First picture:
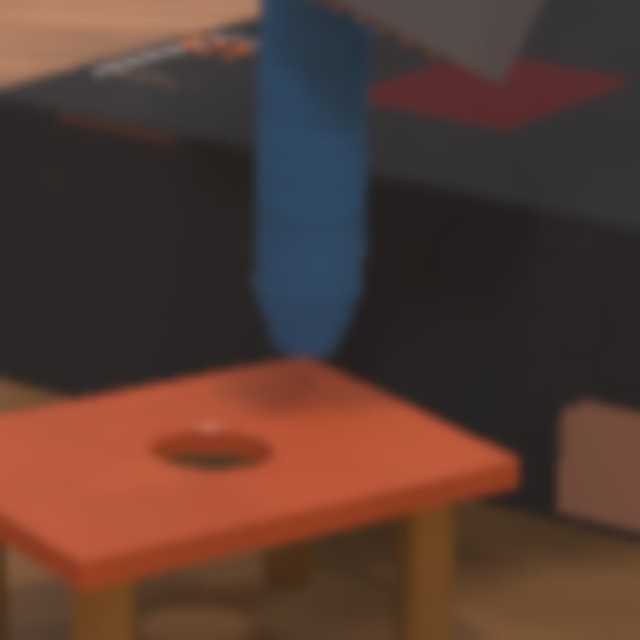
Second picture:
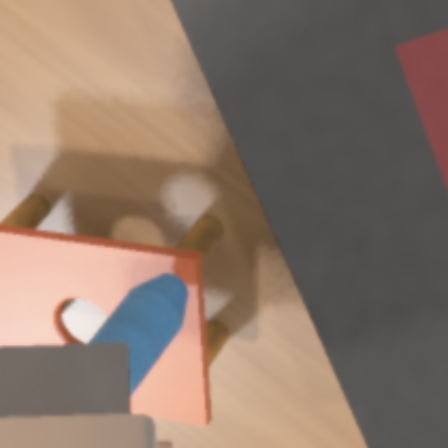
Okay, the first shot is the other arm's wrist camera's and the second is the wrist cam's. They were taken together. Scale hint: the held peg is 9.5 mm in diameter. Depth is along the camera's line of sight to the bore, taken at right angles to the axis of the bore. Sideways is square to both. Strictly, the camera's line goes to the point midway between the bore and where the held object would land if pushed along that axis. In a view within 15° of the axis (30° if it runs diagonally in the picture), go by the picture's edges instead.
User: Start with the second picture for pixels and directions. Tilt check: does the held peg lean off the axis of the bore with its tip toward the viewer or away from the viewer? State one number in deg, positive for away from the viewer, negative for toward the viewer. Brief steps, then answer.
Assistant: If it were straight, the held peg would be seen about 39° from end-on
It's seen about 47° from end-on
Its tail end leans 47 - 39 = 8° away from the viewer, so its tip points toward the viewer
Final answer: -8
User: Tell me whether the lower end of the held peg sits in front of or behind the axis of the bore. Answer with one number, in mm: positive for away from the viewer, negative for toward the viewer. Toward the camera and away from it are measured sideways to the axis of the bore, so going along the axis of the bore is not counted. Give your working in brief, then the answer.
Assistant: The second picture: tip at (171, 288), bore at (82, 326)
The first picture: tip at (306, 344), bore at (212, 447)
Let g be the gap along the axis, d the offset away from the second picture's camera, and s the offset to the right in the second picture
s ≈ 7.0 mm
In the second picture it looks -12.8 mm out along the axis: 0.68 g + 0.73 d - 0.02 s = -12.8
In the first picture it looks 9.5 mm out along the axis: 0.94 g - 0.35 d - 0.02 s = 9.5
Solving: g = 2.8 mm, d = -20.0 mm
Final answer: -20.0
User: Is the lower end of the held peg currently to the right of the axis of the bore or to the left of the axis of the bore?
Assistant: Right
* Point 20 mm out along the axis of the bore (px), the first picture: (215, 217)
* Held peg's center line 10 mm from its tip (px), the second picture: (140, 329)
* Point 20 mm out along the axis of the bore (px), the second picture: (24, 396)
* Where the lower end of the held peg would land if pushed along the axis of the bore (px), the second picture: (179, 279)
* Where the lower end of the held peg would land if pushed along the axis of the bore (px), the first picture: (305, 373)
